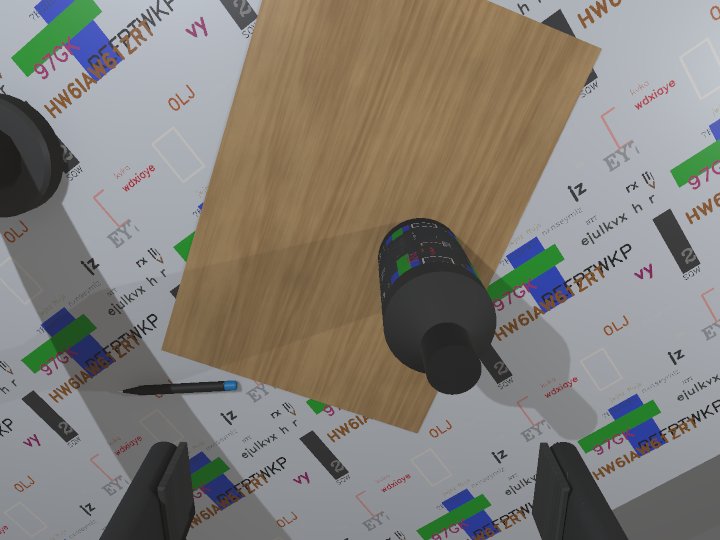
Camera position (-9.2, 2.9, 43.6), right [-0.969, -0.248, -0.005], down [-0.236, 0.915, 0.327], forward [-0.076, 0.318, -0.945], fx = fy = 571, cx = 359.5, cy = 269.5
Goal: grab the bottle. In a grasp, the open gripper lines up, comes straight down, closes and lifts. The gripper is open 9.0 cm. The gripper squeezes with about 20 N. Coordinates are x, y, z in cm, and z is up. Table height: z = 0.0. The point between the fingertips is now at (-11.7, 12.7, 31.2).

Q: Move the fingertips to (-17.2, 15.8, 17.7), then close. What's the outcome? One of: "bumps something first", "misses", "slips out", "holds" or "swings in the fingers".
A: holds

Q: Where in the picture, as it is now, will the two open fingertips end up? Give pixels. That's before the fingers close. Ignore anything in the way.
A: (364, 371) and (540, 371)

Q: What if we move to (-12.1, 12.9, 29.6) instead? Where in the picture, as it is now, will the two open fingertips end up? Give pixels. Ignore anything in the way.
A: (220, 449) and (529, 449)

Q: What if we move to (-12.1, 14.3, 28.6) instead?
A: (218, 464) and (504, 464)

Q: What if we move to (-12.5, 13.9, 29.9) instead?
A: (223, 487) and (532, 487)

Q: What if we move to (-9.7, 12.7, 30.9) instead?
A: (119, 452) and (458, 453)

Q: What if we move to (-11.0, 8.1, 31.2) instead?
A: (192, 318) and (574, 318)

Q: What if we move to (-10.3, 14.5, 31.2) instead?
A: (129, 521) and (462, 521)
